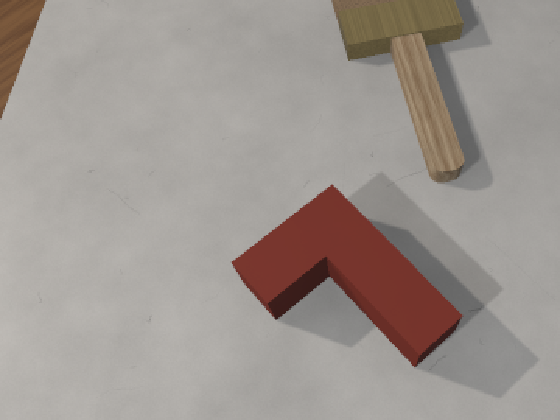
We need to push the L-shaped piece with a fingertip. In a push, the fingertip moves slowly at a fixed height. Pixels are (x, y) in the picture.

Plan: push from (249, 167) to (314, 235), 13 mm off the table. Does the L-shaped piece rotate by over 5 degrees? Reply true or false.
false
